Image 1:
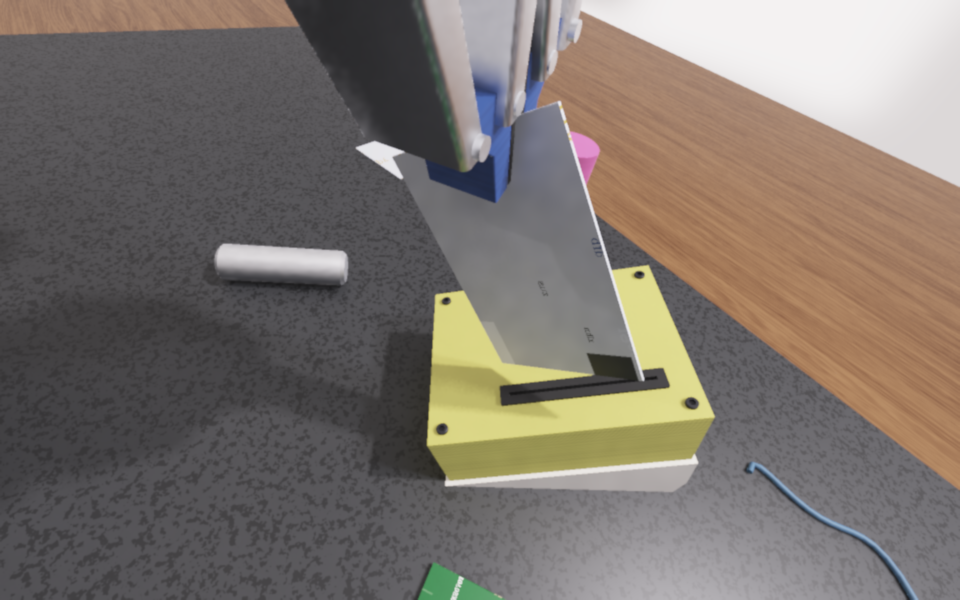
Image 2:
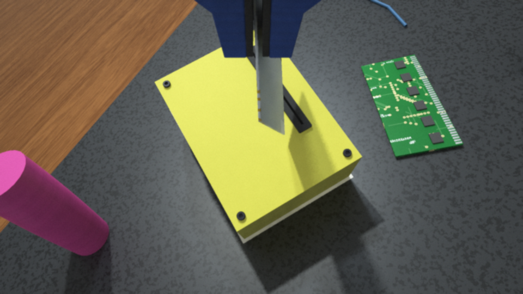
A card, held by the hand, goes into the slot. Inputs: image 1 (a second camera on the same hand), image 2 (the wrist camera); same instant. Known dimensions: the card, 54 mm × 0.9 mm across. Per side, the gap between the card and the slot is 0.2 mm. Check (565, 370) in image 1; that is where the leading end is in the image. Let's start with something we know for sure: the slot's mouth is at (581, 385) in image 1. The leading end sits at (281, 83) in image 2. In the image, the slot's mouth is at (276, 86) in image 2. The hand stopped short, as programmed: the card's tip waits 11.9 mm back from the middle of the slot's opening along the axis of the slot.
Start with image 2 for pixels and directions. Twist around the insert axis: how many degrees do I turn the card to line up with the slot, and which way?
30°, counterclockwise

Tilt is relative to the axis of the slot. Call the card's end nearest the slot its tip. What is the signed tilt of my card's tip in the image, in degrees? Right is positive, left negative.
5°

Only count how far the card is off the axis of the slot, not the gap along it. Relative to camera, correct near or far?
Far

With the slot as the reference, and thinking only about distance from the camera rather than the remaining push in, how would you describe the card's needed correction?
Further from the camera

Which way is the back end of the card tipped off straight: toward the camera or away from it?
The back end is tipped toward the camera.
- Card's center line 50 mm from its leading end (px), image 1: (514, 252)
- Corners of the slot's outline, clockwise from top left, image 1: (511, 392), (654, 376), (655, 379), (511, 395)
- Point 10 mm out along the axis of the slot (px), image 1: (582, 371)
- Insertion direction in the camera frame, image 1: [0.16, 0.66, 0.73]
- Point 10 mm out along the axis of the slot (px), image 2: (276, 77)
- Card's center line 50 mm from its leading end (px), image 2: (270, 59)
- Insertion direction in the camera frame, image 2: [0.06, 0.34, 0.94]
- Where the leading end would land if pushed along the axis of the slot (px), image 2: (281, 94)
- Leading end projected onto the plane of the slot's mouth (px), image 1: (565, 387)
